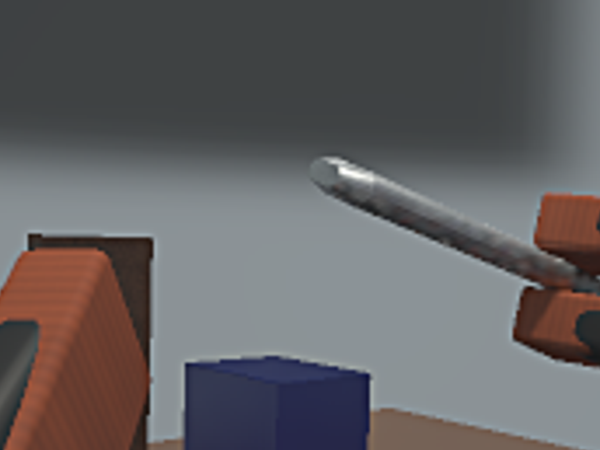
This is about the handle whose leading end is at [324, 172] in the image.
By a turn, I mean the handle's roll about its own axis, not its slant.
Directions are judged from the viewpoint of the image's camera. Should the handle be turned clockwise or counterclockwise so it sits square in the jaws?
counterclockwise
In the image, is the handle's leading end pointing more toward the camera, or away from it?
toward
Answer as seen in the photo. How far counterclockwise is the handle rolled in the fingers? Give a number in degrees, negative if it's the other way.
-15.7
